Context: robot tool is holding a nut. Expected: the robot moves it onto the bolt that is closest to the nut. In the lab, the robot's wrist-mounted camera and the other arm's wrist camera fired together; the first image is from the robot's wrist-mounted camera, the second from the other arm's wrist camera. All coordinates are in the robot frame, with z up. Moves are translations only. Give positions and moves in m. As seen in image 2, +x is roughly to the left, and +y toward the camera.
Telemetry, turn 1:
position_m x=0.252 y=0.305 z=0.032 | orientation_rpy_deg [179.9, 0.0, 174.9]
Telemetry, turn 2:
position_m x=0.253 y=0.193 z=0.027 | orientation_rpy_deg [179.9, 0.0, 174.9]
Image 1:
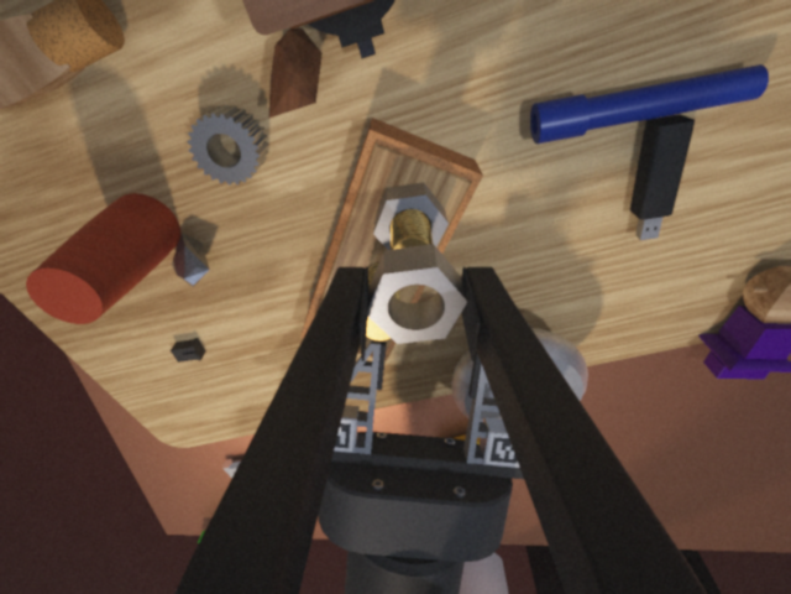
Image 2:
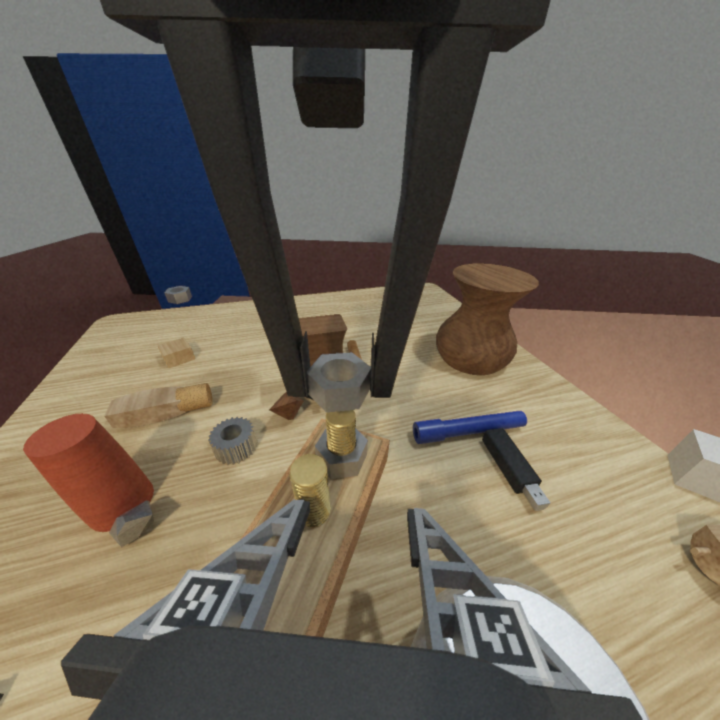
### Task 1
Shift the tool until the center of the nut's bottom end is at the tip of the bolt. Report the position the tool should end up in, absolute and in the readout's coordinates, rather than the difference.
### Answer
x=0.253 y=0.193 z=0.012
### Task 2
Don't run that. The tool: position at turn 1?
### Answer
x=0.252 y=0.305 z=0.032
